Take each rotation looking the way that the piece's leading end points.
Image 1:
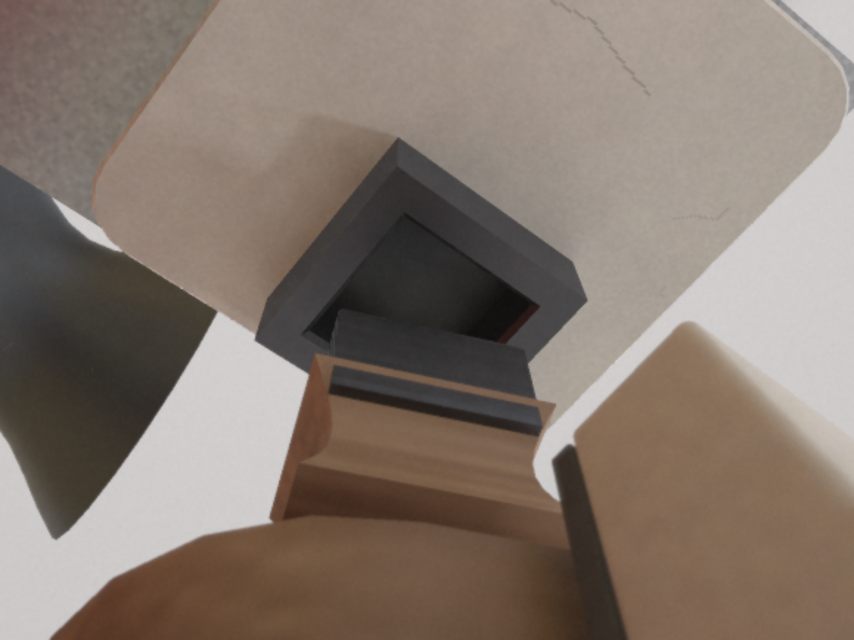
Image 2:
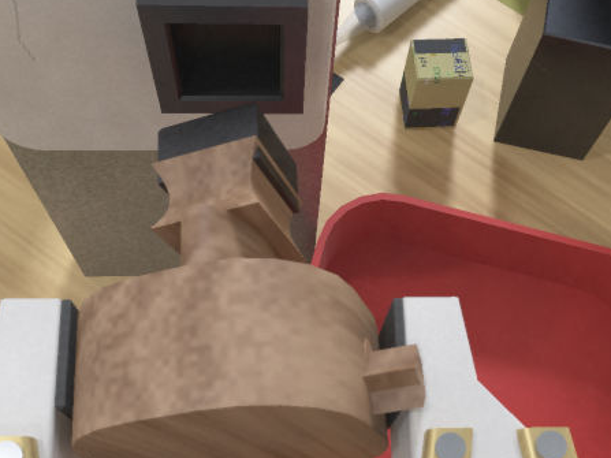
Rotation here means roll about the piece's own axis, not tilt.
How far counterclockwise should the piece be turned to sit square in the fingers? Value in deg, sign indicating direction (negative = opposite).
-22
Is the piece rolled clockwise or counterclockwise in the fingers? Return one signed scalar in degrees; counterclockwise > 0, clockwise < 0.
22
